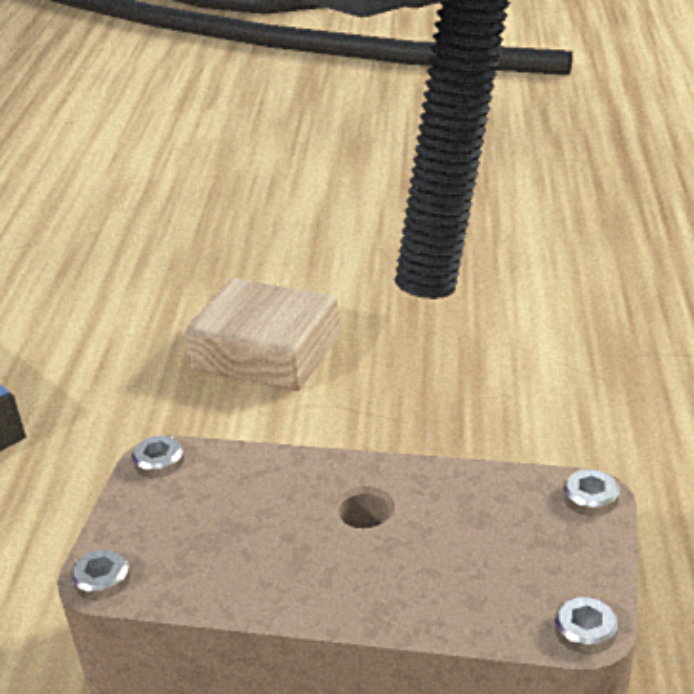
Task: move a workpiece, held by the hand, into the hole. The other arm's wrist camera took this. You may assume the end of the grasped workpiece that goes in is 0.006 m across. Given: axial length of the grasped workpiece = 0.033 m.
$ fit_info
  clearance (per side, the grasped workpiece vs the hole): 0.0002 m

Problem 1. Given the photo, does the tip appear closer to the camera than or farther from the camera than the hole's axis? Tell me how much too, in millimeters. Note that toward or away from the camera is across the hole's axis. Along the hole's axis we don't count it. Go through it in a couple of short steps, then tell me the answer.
Tip at (424, 286), hole at (363, 507)
Gap along the axis ≈ 38.1 mm
Pushed straight in, it lands at (428, 570)
Its miss has a component of 65.9 px closer to the camera
Scale that way ≈ 5.88 px/mm
Offset = 65.9 / 5.88 = 11.2 mm
Final answer: 11.2 mm closer
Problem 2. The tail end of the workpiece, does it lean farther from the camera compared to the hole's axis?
Yes
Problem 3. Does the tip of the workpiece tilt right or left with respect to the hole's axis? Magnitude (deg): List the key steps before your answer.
Tip at (424, 286)
20 mm back along its center line: (462, 69)
If it were straight, that would be at (422, 77)
The difference has a component of 41.8 px right
At about 12.06 px/mm, that's 41.8 / 12.06 = 3.5 mm
Its tail end leans asin(3.5 / 20) = 10° that way, so its tip points left
Final answer: 10 degrees left
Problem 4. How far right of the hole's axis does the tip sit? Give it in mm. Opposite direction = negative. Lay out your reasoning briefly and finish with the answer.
Tip at (424, 286), hole at (363, 507)
Gap along the axis ≈ 38.1 mm
Pushed straight in, it lands at (428, 570)
Its miss has a component of 62.2 px right
Scale that way ≈ 8.42 px/mm
Offset = 62.2 / 8.42 = 7.4 mm
Final answer: 7.4
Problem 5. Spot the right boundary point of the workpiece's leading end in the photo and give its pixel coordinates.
(455, 289)
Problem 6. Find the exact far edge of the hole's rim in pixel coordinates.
(363, 489)
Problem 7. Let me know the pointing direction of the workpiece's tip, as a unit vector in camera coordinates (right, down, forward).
[-0.11, 0.83, 0.54]
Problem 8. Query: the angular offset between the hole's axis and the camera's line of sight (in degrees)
47
